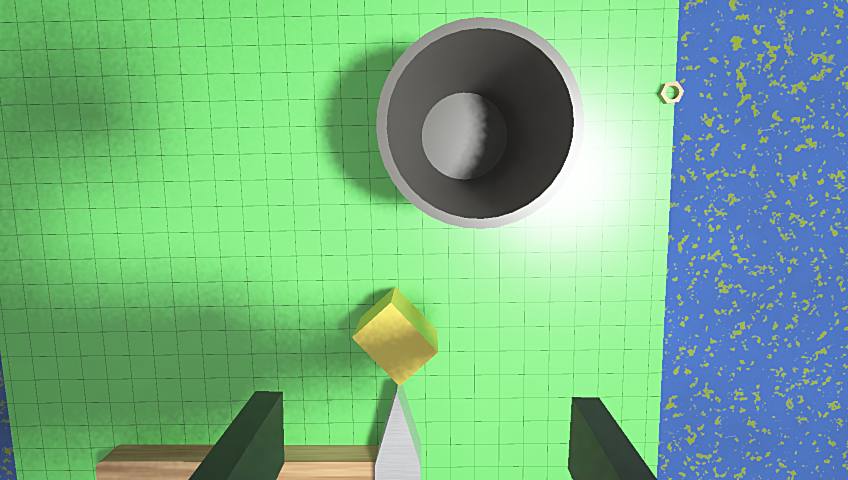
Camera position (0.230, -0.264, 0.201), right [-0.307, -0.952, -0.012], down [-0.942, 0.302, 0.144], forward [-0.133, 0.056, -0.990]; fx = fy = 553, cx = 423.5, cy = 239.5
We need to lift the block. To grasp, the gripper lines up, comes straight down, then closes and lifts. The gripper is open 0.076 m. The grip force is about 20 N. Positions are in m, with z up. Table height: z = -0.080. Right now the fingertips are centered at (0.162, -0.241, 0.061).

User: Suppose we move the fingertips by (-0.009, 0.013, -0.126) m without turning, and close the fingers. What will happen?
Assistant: It's held firmly, and lifts cleanly.

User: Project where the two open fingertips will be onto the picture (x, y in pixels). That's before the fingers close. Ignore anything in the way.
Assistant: (334, 328) and (486, 331)
